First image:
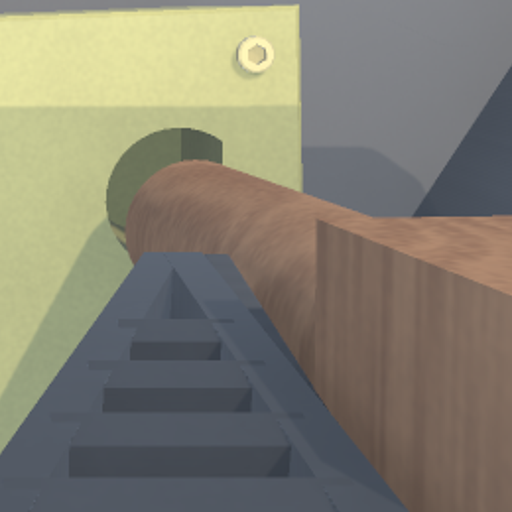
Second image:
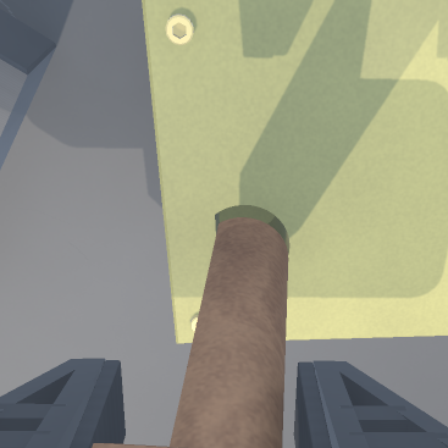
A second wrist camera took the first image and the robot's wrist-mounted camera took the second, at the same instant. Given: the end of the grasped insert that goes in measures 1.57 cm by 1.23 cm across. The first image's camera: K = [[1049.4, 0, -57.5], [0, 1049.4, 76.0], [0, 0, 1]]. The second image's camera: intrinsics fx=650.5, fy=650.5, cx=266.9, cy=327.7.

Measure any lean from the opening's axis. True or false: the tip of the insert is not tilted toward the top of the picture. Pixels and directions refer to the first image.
True
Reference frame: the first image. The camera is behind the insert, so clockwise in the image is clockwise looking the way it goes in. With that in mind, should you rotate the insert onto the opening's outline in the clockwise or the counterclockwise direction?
Rotate it in the counterclockwise direction.
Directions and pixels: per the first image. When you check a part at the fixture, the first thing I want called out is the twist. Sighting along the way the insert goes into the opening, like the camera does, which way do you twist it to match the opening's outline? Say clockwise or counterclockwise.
counterclockwise
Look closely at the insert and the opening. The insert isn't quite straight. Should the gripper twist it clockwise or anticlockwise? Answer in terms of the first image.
anticlockwise
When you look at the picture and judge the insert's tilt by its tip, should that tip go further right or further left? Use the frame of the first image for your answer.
The tip should go further right.
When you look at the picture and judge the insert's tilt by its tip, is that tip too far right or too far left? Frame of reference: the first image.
The tip is too far left.
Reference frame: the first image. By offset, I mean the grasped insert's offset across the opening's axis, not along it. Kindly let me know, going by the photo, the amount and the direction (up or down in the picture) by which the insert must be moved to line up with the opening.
Up, 2.0 mm
